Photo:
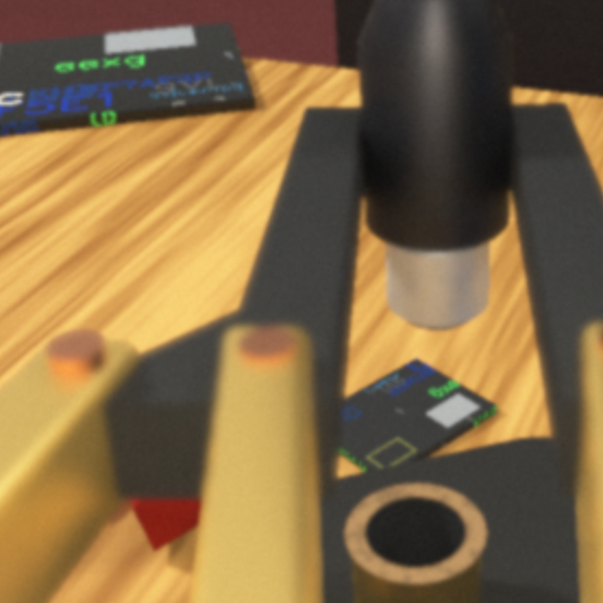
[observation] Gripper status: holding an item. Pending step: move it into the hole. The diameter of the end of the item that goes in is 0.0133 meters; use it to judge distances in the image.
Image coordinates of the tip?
(438, 311)

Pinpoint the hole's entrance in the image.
(415, 531)

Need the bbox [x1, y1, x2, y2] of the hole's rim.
[365, 496, 466, 568]

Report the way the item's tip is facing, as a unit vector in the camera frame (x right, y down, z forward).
[0.02, 0.88, 0.47]

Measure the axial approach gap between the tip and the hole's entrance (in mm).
29

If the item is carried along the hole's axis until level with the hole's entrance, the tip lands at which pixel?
(439, 484)

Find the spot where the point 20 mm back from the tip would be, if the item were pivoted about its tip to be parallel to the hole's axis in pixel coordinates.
(436, 173)

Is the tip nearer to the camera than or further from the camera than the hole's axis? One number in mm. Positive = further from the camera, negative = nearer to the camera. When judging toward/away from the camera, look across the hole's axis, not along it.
9

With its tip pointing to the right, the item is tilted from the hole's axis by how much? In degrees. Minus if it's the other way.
0
